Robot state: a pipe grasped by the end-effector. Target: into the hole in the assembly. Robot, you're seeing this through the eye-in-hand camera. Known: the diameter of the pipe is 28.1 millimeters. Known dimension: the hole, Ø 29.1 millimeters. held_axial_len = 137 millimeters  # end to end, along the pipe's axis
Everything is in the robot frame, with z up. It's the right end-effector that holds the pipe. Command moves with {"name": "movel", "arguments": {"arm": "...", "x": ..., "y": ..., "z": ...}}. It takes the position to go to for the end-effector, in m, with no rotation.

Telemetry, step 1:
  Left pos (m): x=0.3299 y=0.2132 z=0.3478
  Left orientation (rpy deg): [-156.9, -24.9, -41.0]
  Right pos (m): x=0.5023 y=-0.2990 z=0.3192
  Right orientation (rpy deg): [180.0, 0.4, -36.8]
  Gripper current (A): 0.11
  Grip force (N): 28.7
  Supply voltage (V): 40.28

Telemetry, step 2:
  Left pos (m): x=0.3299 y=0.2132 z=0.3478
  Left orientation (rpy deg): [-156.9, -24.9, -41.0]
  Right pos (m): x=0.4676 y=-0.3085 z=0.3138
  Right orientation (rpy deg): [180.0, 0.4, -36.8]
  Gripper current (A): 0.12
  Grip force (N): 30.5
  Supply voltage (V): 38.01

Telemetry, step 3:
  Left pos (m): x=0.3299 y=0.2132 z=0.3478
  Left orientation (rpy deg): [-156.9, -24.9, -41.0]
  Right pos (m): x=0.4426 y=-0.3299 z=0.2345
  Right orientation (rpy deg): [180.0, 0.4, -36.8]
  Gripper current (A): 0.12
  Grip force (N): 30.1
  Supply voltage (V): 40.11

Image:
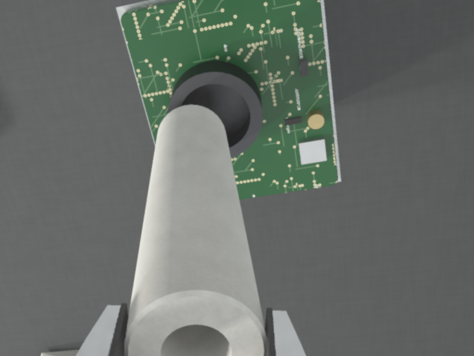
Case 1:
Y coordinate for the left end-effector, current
0.2132 m
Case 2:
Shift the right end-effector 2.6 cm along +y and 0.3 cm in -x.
{"name": "movel", "arguments": {"arm": "right", "x": 0.4396, "y": -0.3039, "z": 0.2345}}
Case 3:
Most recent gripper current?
0.12 A
